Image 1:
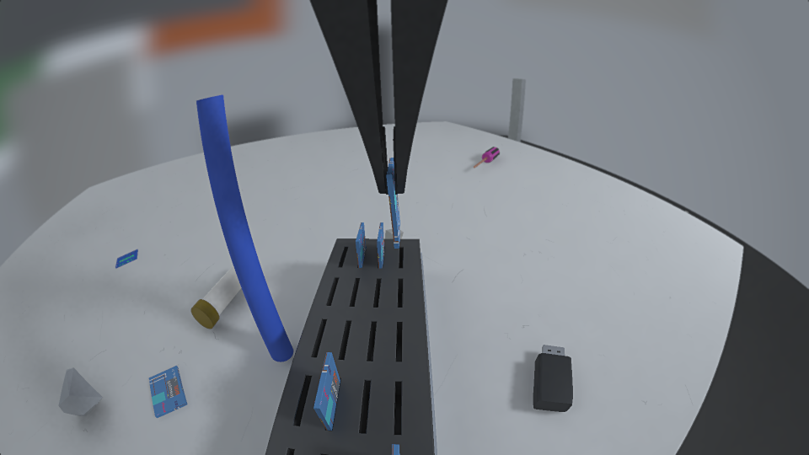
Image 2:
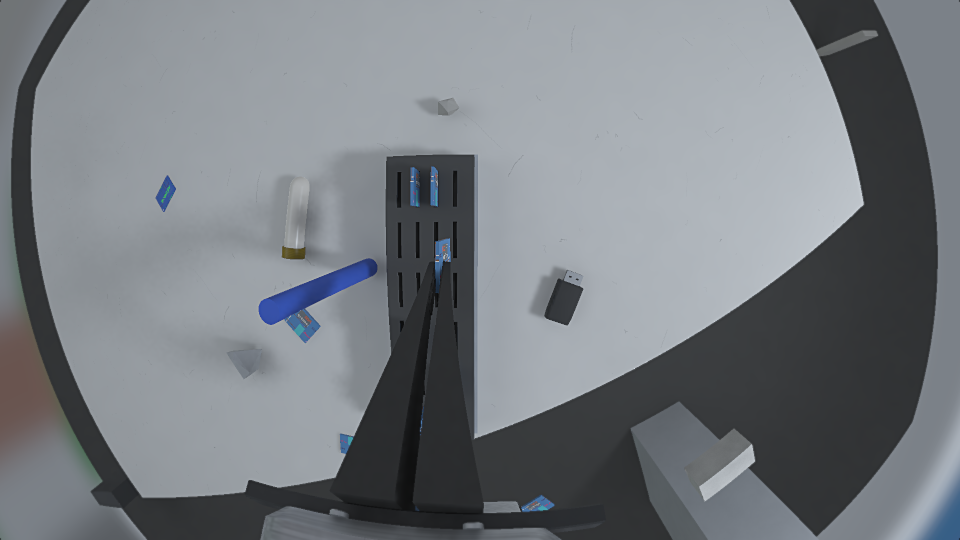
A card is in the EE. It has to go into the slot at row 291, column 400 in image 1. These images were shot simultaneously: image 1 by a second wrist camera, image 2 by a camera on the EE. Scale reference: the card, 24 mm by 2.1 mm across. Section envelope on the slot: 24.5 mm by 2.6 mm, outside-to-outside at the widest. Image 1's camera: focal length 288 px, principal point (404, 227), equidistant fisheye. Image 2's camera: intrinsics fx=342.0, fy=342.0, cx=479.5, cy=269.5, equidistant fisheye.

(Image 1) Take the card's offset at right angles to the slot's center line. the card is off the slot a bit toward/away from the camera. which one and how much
toward, 9 mm

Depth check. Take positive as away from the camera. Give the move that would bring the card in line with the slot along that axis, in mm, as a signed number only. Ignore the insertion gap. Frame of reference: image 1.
+9

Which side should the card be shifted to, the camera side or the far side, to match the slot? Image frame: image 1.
The far side, 9 mm.

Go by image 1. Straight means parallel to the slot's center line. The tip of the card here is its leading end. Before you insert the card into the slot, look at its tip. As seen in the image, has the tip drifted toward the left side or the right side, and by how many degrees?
The right side, 4.4 degrees

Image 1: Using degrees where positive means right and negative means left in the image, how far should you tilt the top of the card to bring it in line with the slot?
4.4°

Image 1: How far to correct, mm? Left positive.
-1 mm
